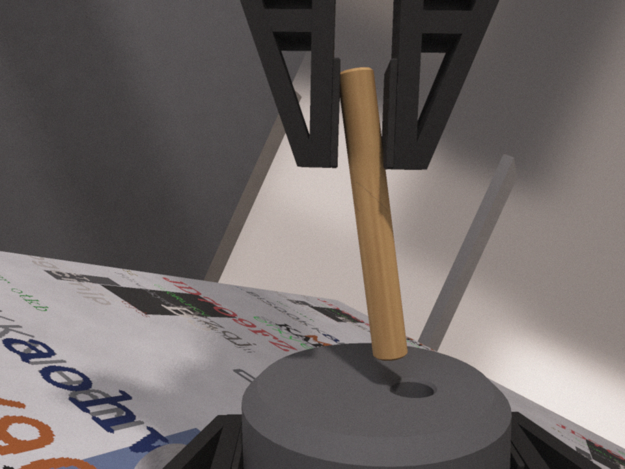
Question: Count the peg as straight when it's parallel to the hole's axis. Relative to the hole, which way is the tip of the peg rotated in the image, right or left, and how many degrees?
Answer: Right, 7 degrees
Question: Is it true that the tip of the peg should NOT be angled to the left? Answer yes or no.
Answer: no
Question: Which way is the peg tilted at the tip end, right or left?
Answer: Right
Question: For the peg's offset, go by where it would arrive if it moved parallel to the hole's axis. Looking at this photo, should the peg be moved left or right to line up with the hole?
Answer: It should be moved right.
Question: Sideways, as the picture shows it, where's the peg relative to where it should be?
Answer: Too far left
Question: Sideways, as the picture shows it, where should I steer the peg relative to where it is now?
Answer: Further right
